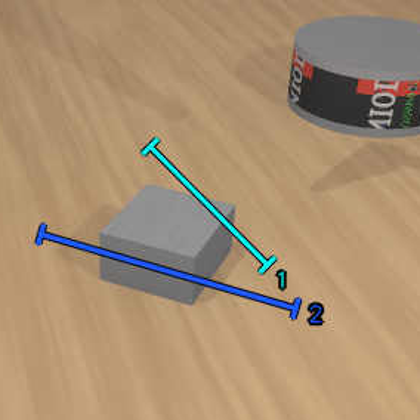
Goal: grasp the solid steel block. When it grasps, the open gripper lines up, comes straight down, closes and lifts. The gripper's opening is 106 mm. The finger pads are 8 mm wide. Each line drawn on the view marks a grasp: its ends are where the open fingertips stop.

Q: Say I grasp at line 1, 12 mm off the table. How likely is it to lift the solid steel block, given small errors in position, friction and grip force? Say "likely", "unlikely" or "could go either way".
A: unlikely
